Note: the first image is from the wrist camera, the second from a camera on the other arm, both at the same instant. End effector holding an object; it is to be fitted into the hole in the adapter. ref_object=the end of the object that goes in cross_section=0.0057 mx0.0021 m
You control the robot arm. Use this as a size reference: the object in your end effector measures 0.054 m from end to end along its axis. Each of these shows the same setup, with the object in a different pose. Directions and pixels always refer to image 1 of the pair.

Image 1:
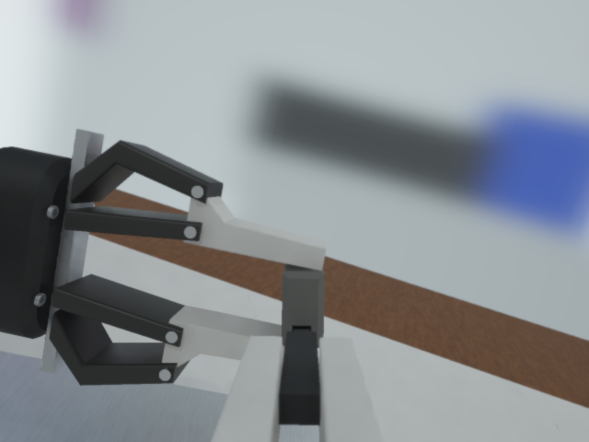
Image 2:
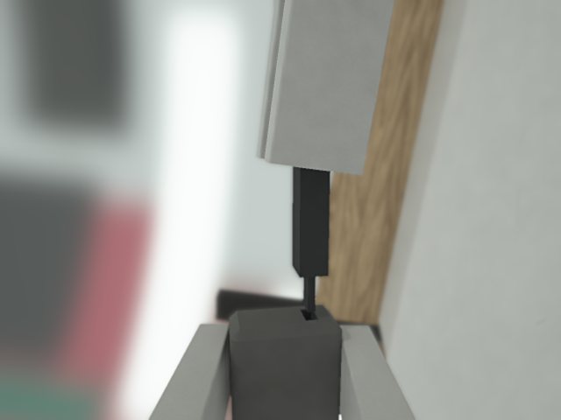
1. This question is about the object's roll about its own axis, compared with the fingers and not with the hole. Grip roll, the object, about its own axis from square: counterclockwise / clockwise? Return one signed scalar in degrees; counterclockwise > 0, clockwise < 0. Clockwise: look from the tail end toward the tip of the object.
0
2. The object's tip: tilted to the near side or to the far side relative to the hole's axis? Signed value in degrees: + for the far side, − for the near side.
0
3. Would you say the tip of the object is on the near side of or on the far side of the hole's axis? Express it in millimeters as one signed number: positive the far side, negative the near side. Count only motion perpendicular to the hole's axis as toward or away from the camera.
0.0
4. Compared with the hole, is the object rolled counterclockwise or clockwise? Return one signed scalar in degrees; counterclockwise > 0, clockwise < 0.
0
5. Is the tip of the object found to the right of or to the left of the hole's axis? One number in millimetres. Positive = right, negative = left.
0.0

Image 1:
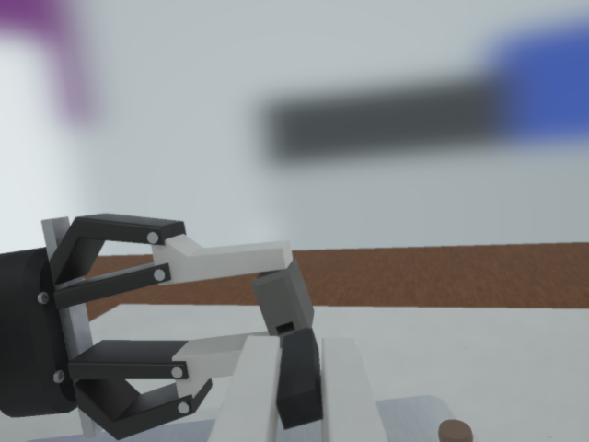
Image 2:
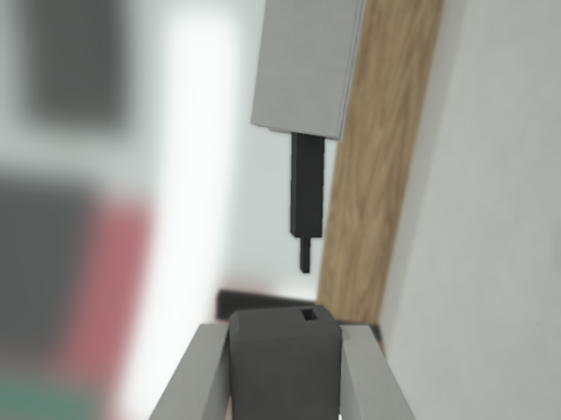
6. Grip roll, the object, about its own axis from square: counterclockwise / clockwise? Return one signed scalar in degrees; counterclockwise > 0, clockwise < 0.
18
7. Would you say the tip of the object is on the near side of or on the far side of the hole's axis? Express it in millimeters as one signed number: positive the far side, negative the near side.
-3.9
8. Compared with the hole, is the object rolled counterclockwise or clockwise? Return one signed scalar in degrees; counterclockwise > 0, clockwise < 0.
-2
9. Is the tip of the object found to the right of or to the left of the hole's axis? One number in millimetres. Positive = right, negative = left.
6.2

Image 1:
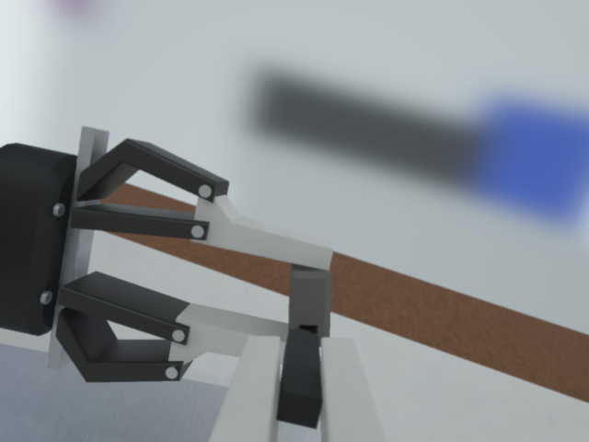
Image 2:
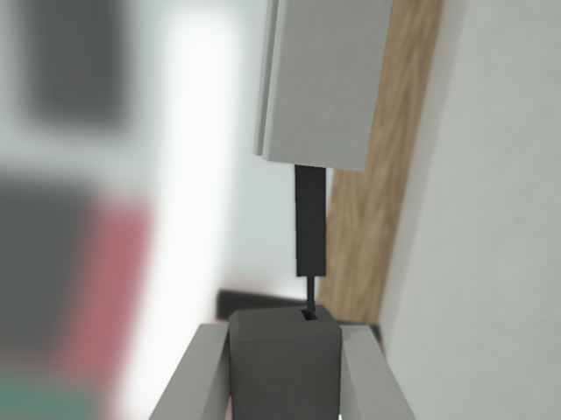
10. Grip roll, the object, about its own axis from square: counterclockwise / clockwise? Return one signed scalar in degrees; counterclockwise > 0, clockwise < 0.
-12
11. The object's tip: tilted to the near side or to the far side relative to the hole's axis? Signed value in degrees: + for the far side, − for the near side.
1
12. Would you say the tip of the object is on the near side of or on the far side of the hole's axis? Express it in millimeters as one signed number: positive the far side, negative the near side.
-0.3
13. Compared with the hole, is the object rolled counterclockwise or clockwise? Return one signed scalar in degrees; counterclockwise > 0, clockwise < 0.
-12
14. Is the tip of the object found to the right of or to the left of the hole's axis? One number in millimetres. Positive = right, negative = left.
-2.5

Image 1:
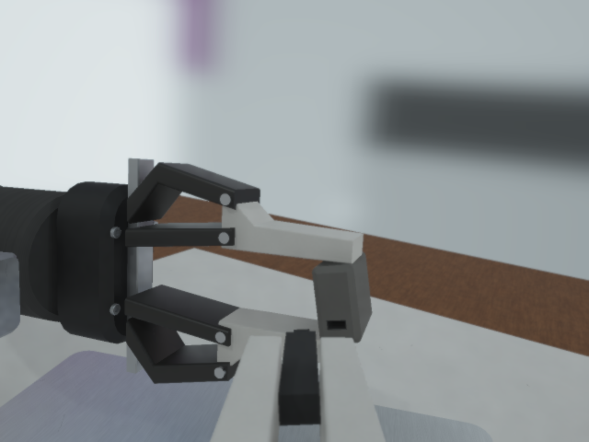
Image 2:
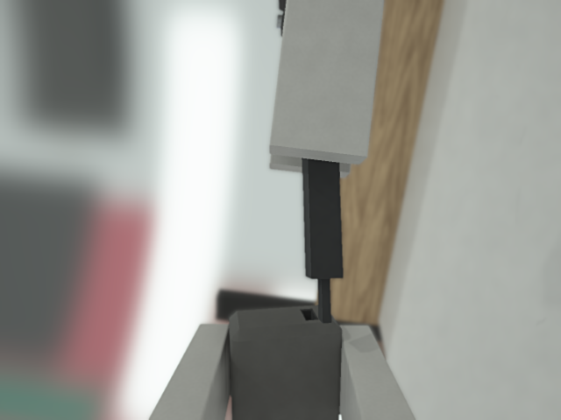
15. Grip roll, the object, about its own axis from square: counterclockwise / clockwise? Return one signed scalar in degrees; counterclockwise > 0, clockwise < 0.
4
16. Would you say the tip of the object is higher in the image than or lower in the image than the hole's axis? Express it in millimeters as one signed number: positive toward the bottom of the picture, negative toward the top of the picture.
2.5
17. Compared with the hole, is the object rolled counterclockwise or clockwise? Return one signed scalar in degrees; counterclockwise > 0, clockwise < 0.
-4
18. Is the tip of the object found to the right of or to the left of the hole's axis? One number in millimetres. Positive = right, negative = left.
-12.0

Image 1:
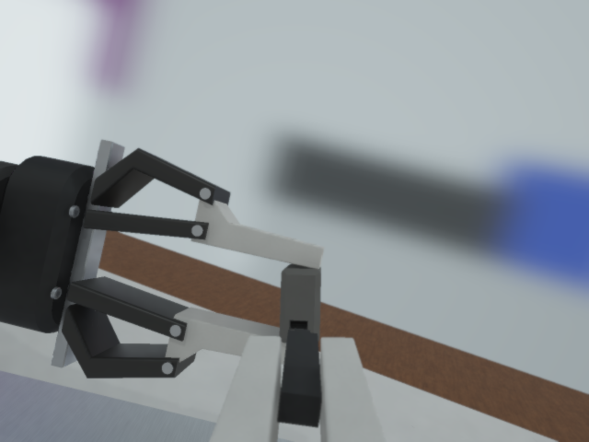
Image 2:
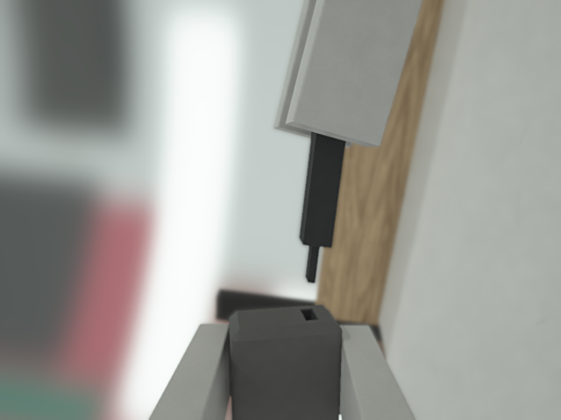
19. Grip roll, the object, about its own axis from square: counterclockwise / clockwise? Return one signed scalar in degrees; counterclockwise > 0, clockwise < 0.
-7
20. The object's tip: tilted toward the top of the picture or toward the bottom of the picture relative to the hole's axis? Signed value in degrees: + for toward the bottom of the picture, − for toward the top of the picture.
-7
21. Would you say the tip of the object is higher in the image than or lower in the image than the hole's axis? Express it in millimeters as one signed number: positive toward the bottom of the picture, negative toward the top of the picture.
0.6
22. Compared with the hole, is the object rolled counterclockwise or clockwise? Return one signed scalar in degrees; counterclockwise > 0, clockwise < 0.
-6
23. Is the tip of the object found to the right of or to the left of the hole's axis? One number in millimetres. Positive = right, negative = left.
1.6
